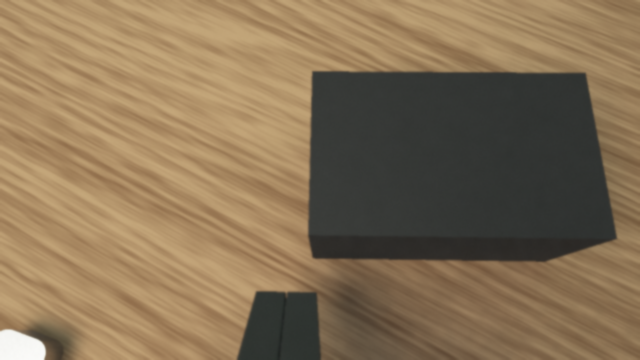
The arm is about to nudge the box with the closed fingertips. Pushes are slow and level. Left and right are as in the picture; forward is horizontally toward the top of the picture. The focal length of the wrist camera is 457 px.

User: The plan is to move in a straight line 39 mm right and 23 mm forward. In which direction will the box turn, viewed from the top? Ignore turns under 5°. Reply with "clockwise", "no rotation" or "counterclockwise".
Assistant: no rotation

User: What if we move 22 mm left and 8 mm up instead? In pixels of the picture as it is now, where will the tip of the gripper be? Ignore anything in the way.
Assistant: [190, 311]

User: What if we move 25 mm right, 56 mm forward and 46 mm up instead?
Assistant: [403, 3]

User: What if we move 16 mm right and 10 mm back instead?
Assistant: [350, 353]

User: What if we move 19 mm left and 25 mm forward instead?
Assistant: [218, 217]
